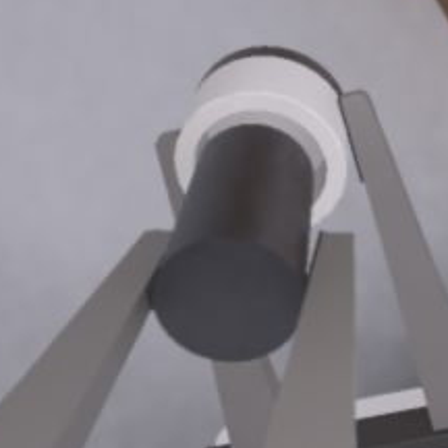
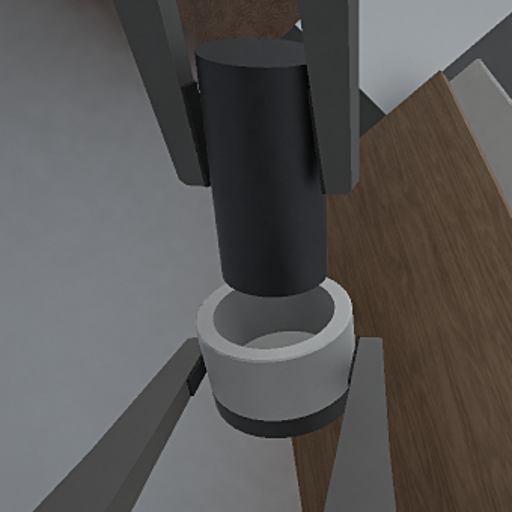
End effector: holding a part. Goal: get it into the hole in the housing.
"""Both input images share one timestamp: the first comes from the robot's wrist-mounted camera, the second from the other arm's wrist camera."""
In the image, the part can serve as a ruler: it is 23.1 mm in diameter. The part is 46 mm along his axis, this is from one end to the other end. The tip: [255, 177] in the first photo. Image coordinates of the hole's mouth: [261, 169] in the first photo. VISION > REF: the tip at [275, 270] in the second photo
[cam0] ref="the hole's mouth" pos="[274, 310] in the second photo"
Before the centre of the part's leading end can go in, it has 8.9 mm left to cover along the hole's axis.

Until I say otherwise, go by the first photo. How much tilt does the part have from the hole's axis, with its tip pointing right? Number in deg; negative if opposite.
0
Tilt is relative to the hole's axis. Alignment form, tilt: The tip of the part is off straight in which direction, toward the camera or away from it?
The tip is off straight by 6° away from the camera.
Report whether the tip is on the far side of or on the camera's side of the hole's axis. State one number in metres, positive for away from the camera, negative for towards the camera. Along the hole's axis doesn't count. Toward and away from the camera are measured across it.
-0.003
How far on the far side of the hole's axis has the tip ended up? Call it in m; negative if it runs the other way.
-0.003
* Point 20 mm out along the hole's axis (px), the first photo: [249, 221]
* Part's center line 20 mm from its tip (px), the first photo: [245, 224]
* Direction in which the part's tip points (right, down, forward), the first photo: [-0.11, -0.49, 0.87]
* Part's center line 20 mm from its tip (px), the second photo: [269, 185]
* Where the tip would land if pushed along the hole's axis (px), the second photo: [281, 302]
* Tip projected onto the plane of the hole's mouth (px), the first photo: [260, 155]
